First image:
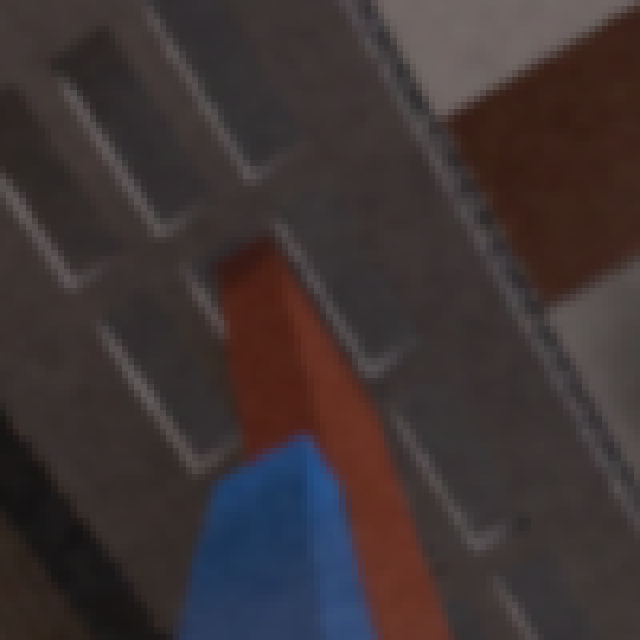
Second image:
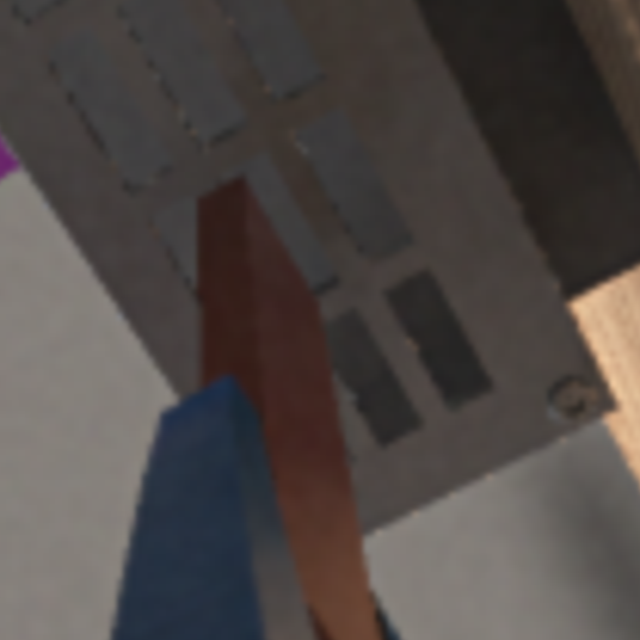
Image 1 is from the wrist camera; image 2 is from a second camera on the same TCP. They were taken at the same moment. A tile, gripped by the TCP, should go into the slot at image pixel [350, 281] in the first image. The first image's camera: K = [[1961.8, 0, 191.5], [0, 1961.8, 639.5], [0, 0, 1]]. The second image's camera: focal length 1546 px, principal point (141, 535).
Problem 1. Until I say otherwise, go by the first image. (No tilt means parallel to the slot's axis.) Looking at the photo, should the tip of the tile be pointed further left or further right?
It should be pointed further right.
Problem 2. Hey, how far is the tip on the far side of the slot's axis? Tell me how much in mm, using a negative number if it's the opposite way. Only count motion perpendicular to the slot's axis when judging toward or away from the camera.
2.6
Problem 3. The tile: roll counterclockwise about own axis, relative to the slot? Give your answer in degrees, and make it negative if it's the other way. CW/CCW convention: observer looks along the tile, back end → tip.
0
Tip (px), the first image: (292, 330)
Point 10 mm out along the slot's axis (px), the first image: (359, 316)
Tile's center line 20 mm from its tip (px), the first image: (311, 401)
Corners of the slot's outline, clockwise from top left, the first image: (270, 215), (329, 179), (427, 345), (370, 378)
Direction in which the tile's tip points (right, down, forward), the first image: [-0.04, -0.48, 0.88]
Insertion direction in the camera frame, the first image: [-0.02, -0.51, 0.86]
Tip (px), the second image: (258, 251)
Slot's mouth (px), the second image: (209, 272)
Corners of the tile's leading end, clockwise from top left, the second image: (196, 198), (241, 172), (319, 303), (275, 326)
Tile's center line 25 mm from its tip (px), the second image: (268, 335)
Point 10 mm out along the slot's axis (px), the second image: (213, 301)
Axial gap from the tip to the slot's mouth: 3.1 mm
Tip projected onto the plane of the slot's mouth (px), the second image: (257, 243)
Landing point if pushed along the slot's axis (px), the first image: (290, 319)
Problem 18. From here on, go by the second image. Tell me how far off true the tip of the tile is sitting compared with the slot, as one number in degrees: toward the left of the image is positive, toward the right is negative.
-2°
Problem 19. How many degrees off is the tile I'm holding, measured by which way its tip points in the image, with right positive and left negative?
2°
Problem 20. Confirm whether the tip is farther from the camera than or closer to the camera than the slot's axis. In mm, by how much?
2.9 mm closer
